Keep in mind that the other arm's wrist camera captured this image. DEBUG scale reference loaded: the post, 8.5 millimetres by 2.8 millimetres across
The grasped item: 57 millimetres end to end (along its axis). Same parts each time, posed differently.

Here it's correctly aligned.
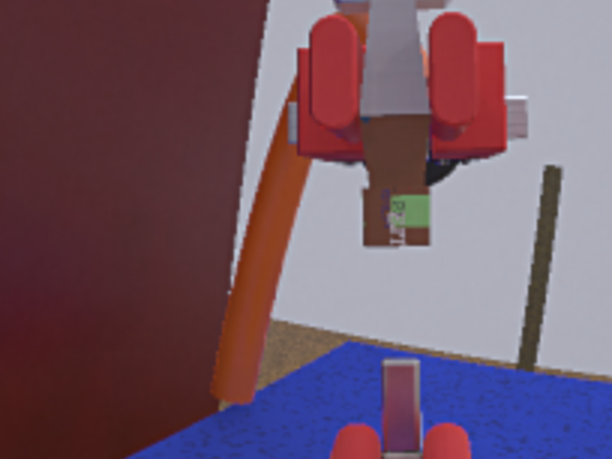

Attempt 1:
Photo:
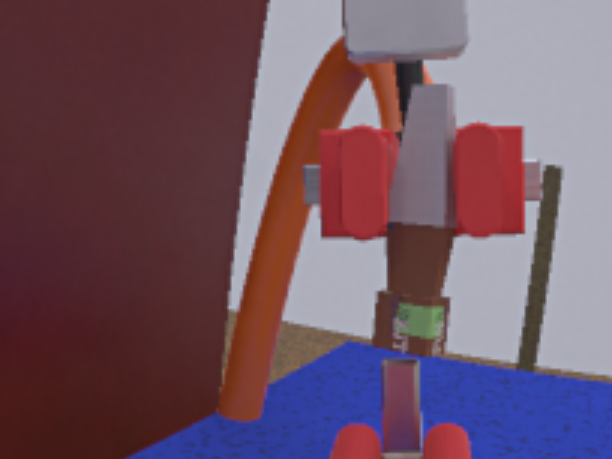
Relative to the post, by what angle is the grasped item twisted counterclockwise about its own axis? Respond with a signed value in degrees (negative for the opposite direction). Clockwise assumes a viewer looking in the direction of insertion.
-29.4

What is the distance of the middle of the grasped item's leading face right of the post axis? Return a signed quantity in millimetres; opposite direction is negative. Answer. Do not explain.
1.8

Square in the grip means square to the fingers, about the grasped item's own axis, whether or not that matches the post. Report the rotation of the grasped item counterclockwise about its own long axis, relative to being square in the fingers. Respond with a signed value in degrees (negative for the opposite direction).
-29.3

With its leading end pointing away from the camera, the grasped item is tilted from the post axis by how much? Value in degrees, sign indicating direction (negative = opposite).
-3.1
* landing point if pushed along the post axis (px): [408, 359]
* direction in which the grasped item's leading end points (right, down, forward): [-0.10, 0.99, -0.10]

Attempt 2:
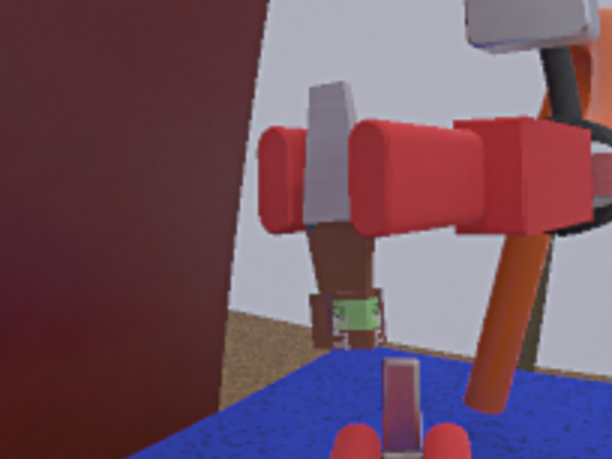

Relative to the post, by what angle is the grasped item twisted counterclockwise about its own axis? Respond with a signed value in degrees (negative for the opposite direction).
-19.6

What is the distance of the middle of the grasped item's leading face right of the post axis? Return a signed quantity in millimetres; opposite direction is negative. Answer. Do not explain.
-10.6

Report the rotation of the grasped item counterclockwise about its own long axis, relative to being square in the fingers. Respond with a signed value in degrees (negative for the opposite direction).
8.8

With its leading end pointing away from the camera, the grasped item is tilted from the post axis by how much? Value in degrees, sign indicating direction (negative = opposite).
-5.1
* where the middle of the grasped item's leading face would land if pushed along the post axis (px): [350, 359]
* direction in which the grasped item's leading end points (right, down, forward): [0.09, 0.99, -0.13]

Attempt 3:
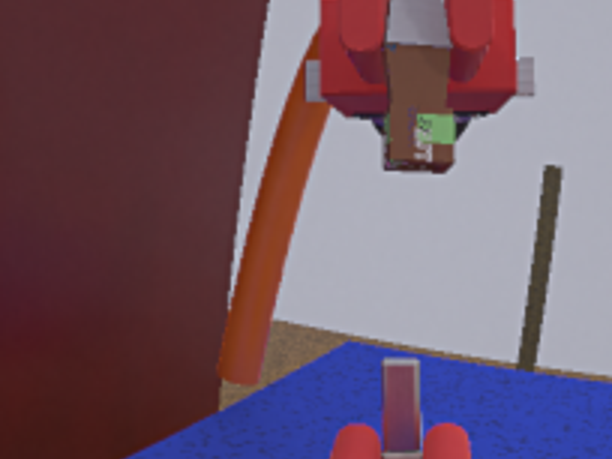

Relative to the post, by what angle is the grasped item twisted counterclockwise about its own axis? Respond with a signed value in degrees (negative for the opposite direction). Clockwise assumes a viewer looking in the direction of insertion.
14.5

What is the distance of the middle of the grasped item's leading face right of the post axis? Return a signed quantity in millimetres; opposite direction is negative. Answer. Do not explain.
4.7

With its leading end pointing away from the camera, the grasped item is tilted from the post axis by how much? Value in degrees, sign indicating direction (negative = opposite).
-15.2
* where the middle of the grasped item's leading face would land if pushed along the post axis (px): [421, 359]
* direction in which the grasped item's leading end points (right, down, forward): [0.01, 0.95, -0.30]

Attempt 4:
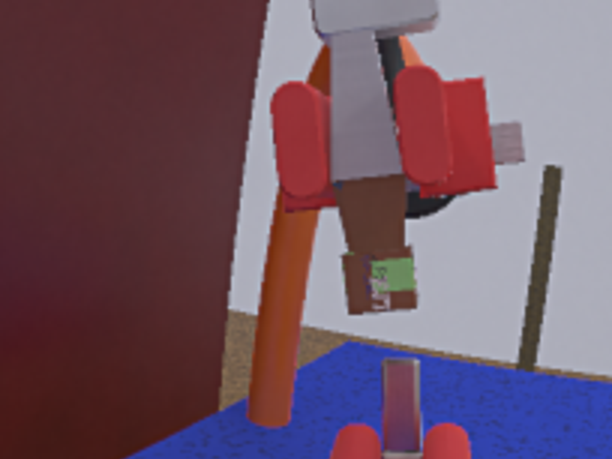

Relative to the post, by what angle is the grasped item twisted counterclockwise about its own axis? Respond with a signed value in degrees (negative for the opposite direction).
-2.1

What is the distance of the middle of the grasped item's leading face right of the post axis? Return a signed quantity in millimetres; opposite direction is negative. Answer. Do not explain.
-3.1

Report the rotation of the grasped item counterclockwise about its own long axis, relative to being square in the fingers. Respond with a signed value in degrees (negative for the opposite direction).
0.0

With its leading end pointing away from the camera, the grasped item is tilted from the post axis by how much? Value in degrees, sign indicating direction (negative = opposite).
-0.4
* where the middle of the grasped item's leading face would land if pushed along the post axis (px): [385, 365]
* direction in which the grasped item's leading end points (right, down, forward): [0.11, 0.99, -0.05]

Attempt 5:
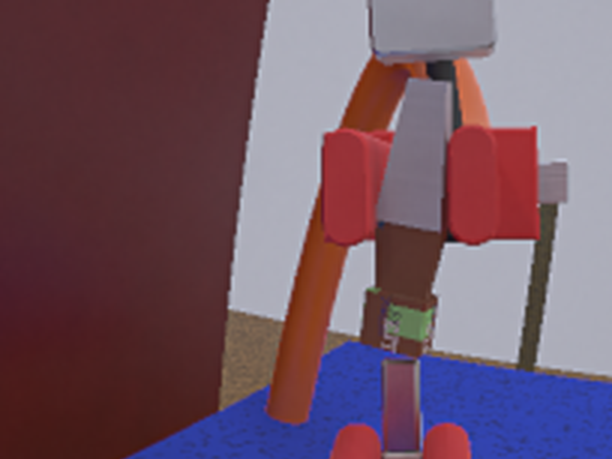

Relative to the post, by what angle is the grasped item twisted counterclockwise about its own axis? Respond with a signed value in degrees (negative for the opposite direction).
-19.5

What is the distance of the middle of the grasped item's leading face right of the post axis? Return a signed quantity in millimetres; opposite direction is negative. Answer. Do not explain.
-1.0

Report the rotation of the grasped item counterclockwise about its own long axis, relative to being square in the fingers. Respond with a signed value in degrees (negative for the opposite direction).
-14.5

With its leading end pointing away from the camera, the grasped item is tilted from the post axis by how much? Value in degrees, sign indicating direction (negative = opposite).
6.5
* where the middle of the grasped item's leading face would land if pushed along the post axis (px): [395, 357]
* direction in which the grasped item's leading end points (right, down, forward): [-0.13, 0.99, 0.07]
